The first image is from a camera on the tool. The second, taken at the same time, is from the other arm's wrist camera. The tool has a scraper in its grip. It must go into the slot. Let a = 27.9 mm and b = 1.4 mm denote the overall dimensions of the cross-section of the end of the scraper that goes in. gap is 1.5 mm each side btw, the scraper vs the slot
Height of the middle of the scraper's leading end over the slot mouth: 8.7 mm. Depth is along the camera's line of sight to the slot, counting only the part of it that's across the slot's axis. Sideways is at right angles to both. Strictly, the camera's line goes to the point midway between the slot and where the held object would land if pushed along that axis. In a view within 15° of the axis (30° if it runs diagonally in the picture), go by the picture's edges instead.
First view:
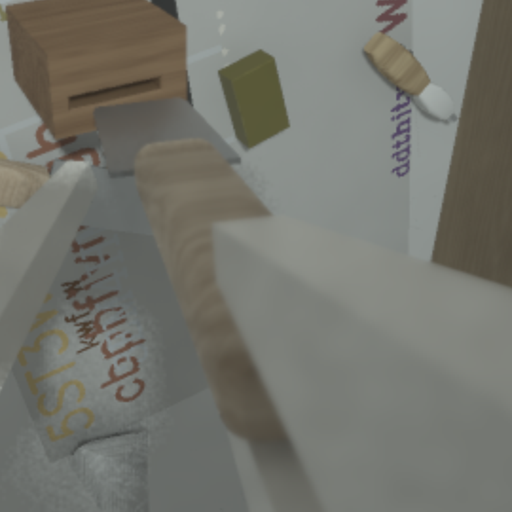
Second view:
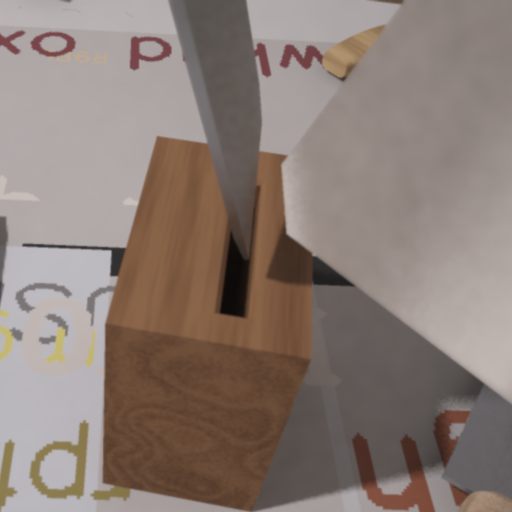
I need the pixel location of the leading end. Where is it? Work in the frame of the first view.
x=137, y=103
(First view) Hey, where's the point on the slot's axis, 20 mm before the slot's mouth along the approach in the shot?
x=143, y=121
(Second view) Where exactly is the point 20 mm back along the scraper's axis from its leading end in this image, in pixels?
x=235, y=99
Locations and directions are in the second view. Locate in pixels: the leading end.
x=253, y=187
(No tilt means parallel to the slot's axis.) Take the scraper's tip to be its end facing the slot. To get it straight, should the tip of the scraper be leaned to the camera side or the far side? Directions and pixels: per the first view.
Lean it 21.7° to the camera side.
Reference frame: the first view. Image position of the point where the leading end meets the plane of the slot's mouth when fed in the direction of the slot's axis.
x=125, y=92
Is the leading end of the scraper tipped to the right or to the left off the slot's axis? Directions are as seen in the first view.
right
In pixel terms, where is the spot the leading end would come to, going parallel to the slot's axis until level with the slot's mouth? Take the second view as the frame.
x=244, y=227
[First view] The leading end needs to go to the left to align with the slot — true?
yes
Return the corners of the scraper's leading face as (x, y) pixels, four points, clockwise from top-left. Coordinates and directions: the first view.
x=96, y=106, x=177, y=97, x=178, y=99, x=96, y=109
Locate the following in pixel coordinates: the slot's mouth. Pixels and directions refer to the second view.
x=242, y=240
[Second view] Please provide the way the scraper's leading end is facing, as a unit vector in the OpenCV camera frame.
[0.25, 0.48, 0.84]
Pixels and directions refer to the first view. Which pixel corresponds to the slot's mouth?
x=116, y=93
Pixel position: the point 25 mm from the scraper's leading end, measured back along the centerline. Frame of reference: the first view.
x=148, y=122
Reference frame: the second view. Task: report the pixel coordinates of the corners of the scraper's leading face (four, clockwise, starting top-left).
x=257, y=124, x=262, y=124, x=249, y=257, x=244, y=257
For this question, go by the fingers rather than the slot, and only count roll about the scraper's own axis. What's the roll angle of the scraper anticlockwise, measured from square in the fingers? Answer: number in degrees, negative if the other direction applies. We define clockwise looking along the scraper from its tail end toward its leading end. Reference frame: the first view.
0.0
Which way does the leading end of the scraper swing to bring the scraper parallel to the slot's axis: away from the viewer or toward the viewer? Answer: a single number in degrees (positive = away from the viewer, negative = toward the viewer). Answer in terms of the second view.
-17.5
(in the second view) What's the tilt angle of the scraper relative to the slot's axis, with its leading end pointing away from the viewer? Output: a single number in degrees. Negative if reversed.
+17.5
